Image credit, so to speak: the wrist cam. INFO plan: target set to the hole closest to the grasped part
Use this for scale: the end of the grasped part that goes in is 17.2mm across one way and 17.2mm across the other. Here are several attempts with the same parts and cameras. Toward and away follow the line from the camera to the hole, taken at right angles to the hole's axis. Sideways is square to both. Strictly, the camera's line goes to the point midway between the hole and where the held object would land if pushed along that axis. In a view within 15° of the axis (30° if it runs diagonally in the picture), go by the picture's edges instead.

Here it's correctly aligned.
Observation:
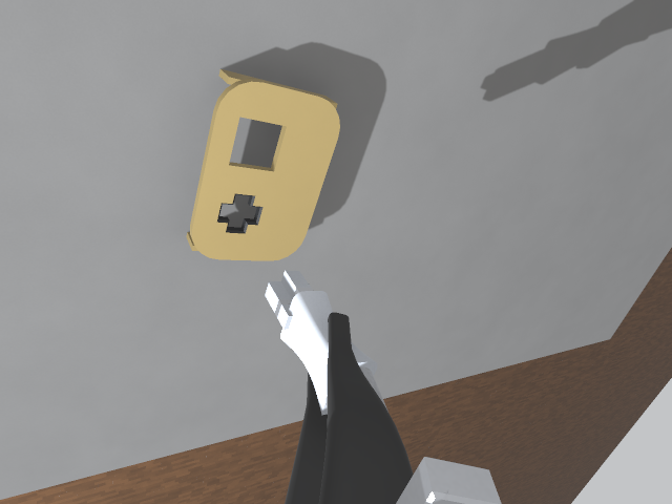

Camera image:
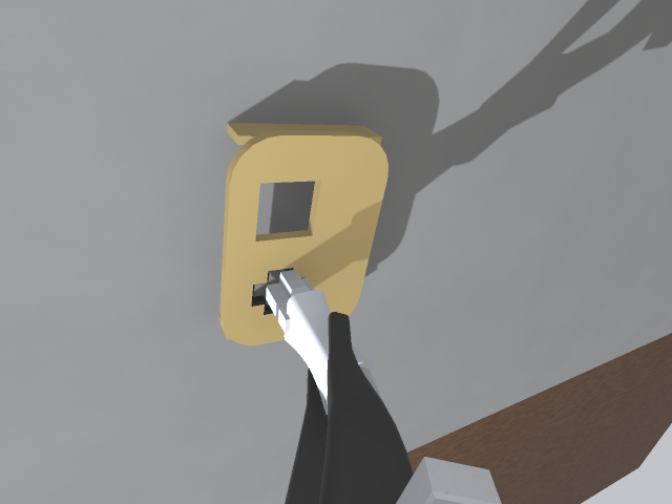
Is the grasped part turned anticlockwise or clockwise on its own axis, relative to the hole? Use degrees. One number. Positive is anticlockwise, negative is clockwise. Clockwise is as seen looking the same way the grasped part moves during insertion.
+3
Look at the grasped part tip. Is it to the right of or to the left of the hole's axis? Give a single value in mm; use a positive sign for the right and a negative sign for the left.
+3
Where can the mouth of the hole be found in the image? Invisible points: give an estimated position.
(278, 291)

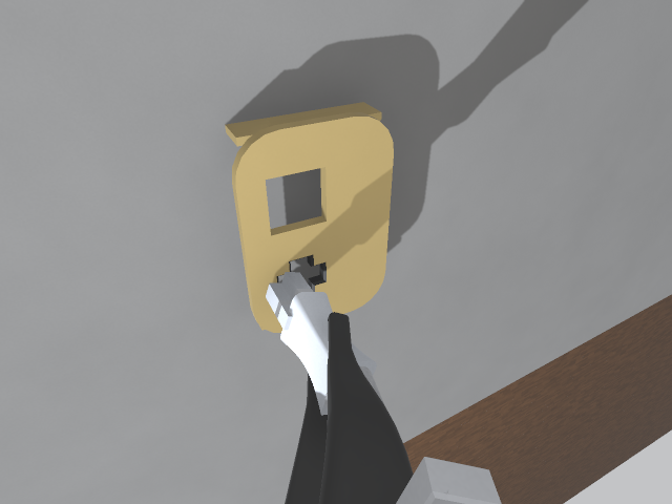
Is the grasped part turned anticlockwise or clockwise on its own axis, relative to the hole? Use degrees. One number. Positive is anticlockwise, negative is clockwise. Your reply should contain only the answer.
-20
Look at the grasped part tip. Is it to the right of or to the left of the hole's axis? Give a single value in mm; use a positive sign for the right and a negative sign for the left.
-8
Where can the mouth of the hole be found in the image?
(302, 279)

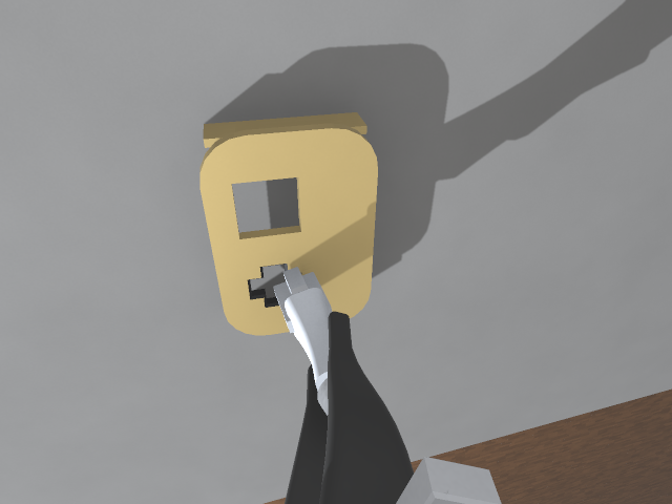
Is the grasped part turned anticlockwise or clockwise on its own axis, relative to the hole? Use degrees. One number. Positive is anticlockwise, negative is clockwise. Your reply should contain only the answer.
+10
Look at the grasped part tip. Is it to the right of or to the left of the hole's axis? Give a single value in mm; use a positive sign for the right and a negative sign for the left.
+8
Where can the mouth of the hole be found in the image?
(275, 286)

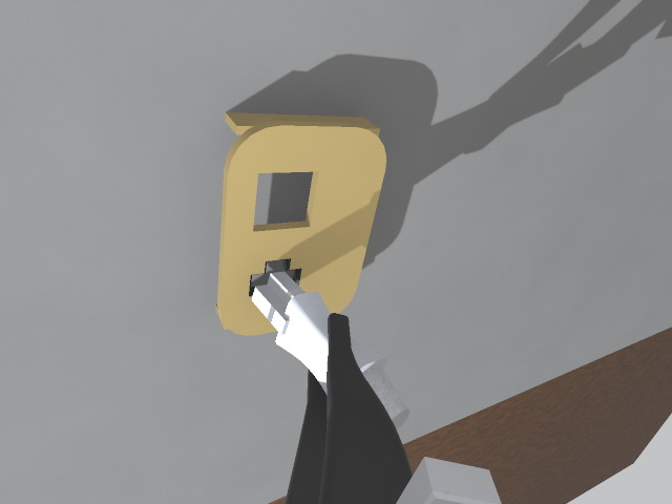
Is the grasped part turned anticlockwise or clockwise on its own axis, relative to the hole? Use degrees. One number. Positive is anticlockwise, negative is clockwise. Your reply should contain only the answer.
-9
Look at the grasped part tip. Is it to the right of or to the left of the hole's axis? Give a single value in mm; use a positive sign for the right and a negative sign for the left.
-3
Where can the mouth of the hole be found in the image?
(275, 282)
